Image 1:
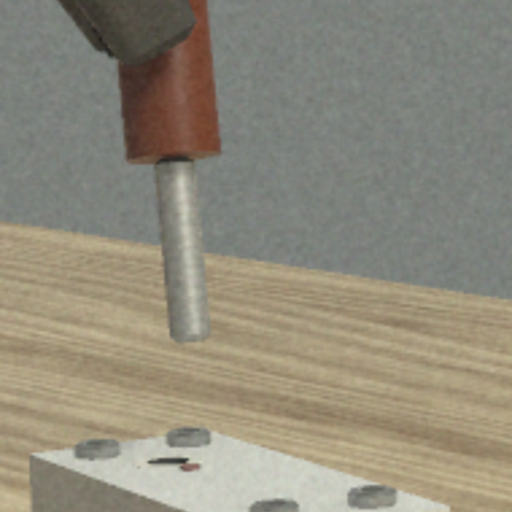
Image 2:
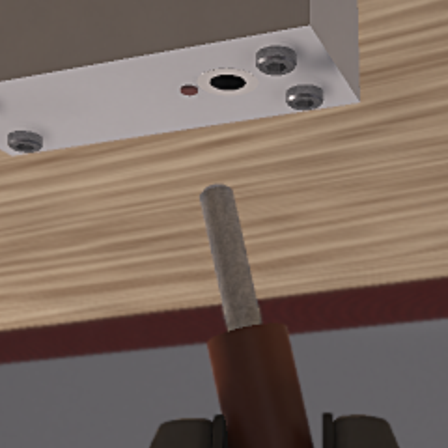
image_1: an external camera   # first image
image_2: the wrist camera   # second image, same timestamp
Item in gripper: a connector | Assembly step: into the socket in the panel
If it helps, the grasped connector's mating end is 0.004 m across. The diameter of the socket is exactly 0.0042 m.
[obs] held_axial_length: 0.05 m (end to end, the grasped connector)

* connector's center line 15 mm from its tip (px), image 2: (241, 311)
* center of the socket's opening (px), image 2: (227, 82)
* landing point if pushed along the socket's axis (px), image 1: (195, 463)
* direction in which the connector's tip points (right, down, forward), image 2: [-0.22, -0.96, 0.16]

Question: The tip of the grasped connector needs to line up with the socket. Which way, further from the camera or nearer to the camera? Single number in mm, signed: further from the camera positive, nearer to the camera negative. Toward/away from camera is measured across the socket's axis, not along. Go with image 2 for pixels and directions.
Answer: -2.6
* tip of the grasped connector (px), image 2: (215, 188)

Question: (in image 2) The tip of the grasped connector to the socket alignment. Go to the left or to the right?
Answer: right

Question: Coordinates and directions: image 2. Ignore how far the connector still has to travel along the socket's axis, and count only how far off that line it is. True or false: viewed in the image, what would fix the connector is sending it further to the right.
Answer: True

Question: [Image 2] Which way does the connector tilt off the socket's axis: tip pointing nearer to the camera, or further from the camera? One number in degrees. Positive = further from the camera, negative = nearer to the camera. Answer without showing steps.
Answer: 3
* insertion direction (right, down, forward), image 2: [-0.01, -0.99, 0.13]
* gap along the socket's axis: 11.9 mm
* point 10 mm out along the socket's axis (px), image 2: (228, 165)
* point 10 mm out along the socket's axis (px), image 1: (164, 359)
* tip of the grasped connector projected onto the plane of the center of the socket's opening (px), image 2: (214, 91)

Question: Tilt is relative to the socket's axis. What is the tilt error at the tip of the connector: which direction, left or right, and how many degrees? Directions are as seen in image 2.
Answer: Left, 11°

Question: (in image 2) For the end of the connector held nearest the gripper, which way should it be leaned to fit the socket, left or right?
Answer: left
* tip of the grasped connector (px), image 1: (191, 341)
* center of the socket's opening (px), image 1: (168, 461)
